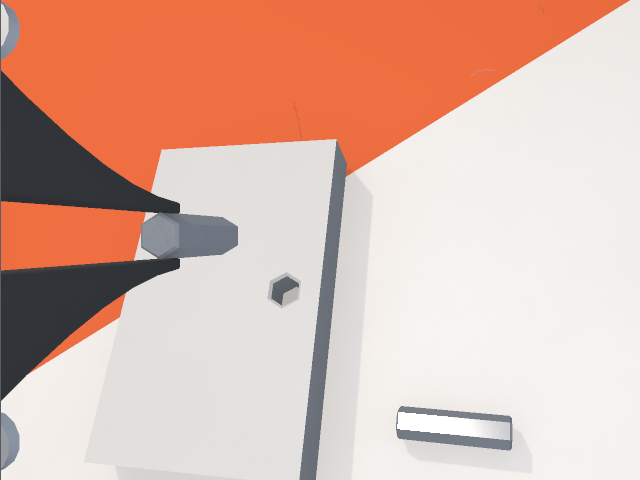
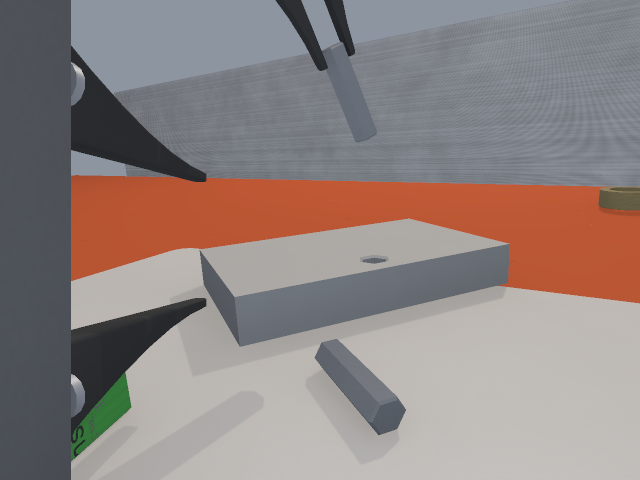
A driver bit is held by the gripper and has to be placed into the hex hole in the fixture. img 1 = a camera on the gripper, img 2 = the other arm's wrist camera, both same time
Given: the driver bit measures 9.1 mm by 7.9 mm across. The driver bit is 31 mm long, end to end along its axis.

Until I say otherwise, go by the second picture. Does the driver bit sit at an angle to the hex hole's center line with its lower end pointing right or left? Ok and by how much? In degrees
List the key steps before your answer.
Lower end at x=366, y=137
30 mm back along its center line: x=332, y=50
If it were straight, that would be at x=363, y=43
The difference has a component of 30.6 px left
At about 3.09 px/mm, that's 30.6 / 3.09 = 9.9 mm
Its back end leans asin(9.9 / 30) = 19° that way, so its lower end points right
Final answer: Right, 19 degrees
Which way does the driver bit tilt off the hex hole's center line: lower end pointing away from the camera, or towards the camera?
Away
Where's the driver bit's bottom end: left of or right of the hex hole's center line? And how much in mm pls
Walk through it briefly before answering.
Lower end at x=366, y=137, hex hole at x=374, y=259
Gap along the axis ≈ 44.1 mm
Pushed straight in, it lands at x=370, y=259
Its miss has a component of 4.1 px left
Scale that way ≈ 2.72 px/mm
Offset = 4.1 / 2.72 = 1.5 mm
Final answer: Left, 1.5 mm
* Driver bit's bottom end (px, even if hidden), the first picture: x=223, y=235
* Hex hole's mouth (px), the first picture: x=284, y=290
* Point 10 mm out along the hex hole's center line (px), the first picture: x=273, y=279
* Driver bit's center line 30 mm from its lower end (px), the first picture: x=161, y=235
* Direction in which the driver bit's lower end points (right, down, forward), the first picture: [0.22, 0.00, 0.98]
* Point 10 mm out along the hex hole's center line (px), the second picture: x=373, y=232
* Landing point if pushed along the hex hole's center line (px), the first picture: x=281, y=294
